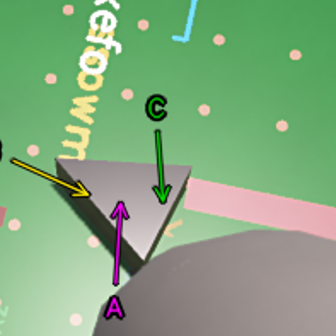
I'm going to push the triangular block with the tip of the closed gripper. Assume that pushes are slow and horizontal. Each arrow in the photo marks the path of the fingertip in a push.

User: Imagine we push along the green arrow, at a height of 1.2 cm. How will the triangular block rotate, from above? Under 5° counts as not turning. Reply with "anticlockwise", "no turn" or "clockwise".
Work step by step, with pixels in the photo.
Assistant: The push goes from (157, 131) to (163, 201).
In the photo, it goes mostly down.
The center of mass is at (128, 205). Projected to the push's height, it's at (128, 211).
The push's line passes right of the center of mass.
Pushing down, right of the center of mass, turns it clockwise.
Answer: clockwise
